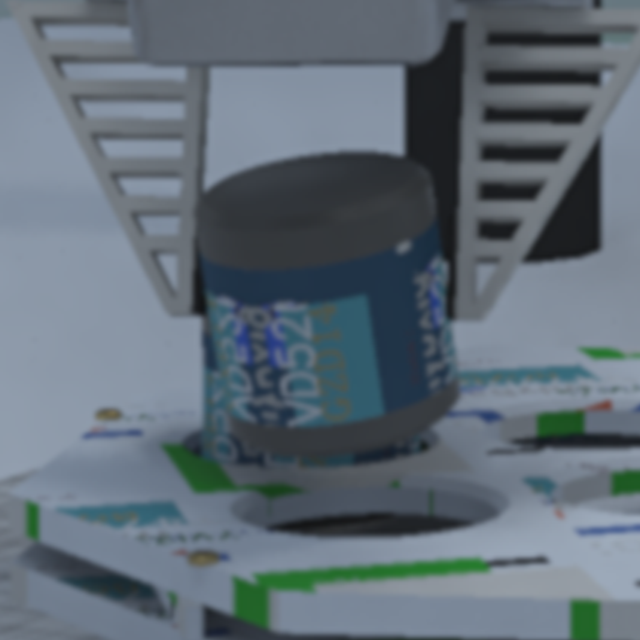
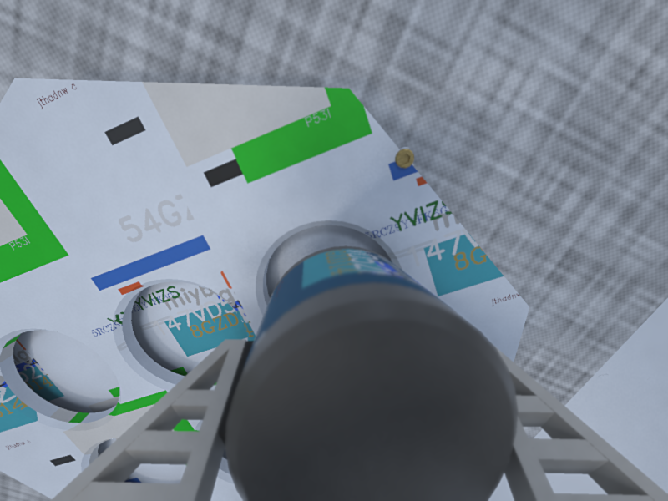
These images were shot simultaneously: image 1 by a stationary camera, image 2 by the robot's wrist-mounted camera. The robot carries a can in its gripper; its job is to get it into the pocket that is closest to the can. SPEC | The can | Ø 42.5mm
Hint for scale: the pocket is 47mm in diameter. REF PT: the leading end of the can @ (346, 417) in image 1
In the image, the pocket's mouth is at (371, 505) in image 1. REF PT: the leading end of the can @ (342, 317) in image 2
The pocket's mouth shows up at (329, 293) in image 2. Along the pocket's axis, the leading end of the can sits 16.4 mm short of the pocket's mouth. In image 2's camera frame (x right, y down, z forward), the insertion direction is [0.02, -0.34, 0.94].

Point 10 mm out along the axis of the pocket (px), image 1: (370, 451)
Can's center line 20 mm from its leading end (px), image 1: (330, 314)
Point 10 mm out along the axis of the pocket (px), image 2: (328, 308)
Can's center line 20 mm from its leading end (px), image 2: (353, 354)
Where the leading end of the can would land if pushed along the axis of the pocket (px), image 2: (342, 291)
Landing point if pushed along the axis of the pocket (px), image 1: (347, 505)
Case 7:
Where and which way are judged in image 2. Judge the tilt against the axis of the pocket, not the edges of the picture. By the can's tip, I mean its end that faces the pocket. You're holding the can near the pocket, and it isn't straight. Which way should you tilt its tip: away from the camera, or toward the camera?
toward
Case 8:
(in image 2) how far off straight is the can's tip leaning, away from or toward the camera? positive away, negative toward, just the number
+9°
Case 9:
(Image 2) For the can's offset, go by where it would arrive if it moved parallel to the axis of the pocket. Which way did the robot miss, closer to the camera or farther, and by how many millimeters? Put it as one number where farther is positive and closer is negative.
-1.0 mm
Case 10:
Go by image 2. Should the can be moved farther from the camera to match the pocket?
Yes
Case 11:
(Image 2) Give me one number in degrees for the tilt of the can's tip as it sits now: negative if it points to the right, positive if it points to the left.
+6°
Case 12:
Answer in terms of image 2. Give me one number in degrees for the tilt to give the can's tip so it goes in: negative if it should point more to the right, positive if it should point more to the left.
-6°
